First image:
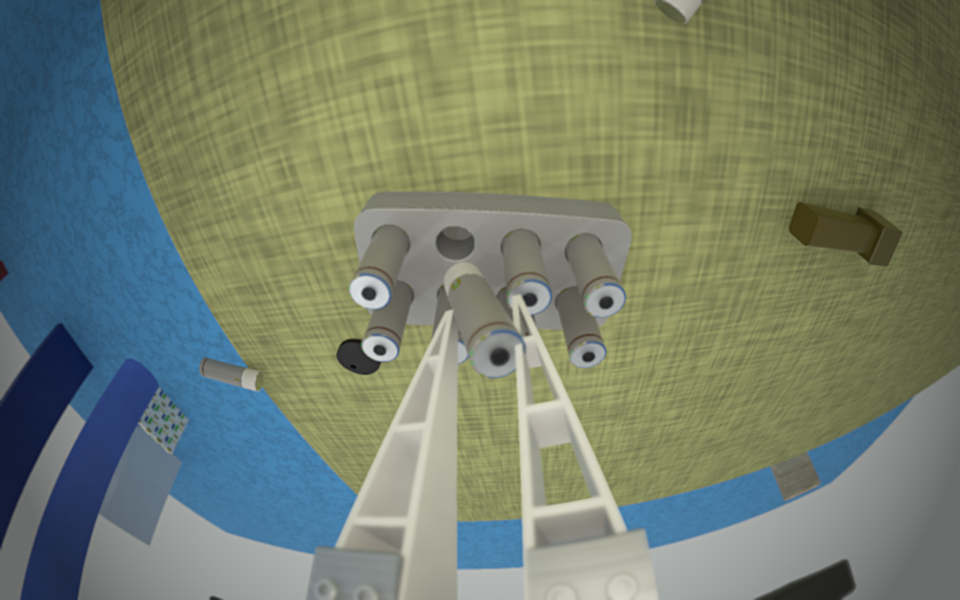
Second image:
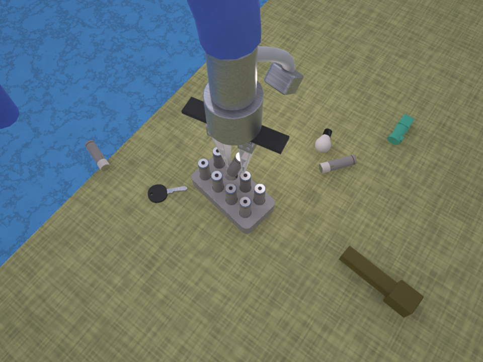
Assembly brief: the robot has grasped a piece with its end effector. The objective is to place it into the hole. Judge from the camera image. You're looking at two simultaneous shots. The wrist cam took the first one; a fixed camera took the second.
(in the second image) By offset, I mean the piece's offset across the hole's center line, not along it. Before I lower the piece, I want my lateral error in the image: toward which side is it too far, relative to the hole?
The left.
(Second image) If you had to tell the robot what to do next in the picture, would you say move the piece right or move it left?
I'd say move it right.
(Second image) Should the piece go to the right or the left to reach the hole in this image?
The right
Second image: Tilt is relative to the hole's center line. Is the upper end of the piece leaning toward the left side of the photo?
No
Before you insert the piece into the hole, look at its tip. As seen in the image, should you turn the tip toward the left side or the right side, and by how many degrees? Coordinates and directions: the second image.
The right side, 18.0 degrees
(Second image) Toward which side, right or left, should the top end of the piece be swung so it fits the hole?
left
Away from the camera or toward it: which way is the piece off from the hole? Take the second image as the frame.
toward
